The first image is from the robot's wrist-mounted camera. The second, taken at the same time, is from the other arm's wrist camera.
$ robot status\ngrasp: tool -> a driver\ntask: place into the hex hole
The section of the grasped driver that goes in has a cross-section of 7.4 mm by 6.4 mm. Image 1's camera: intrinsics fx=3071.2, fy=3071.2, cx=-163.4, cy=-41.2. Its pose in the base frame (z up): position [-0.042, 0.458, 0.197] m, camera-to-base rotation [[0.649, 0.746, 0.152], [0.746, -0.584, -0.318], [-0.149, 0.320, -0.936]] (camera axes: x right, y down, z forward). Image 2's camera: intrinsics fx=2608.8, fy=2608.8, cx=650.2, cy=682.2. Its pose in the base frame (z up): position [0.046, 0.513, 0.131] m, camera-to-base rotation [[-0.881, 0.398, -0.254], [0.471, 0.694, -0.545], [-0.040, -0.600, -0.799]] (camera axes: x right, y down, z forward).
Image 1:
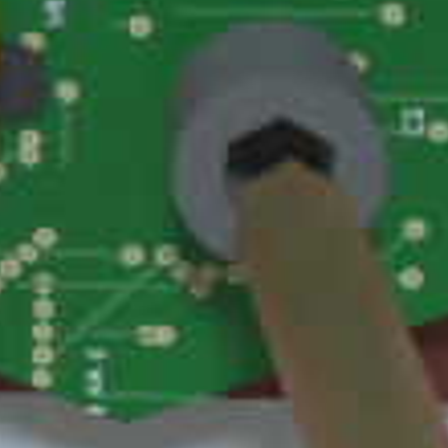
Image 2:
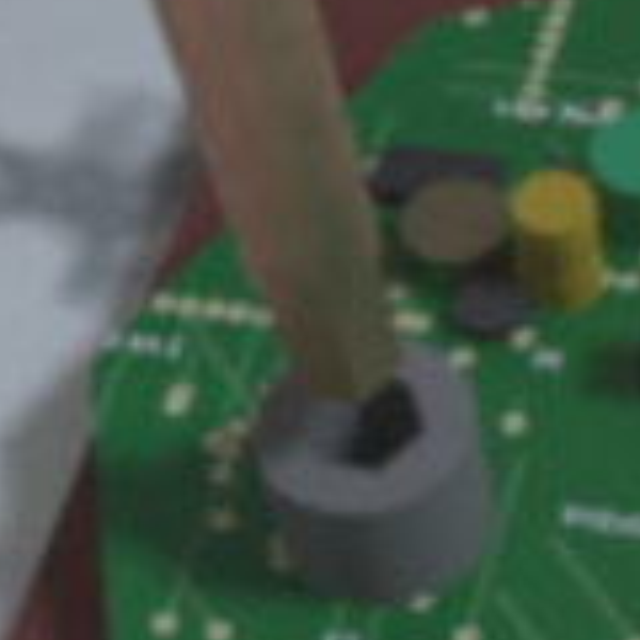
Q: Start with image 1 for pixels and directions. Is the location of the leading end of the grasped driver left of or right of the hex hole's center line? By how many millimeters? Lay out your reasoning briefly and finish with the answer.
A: Leading end at (287, 212), hex hole at (279, 173)
Gap along the axis ≈ 5.9 mm
Pushed straight in, it lands at (280, 174)
Its miss has a component of 0.6 px right
Scale that way ≈ 16.19 px/mm
Offset = 0.6 / 16.19 = 0.0 mm
Answer: 0.0 mm
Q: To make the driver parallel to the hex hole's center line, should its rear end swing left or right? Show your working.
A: Leading end at (287, 212)
20 mm back along its center line: (345, 360)
If it were straight, that would be at (317, 360)
The difference has a component of 27.5 px right
At about 18.57 px/mm, that's 27.5 / 18.57 = 1.5 mm
Its rear end leans asin(1.5 / 20) = 4° that way, so its leading end points left
Answer: Left
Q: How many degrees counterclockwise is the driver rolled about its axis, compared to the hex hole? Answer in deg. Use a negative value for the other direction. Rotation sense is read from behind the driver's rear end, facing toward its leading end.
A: 1
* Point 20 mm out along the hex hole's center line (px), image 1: (307, 312)
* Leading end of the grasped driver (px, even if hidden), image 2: (345, 359)
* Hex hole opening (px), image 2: (362, 421)
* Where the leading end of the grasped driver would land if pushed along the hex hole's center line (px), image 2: (361, 422)
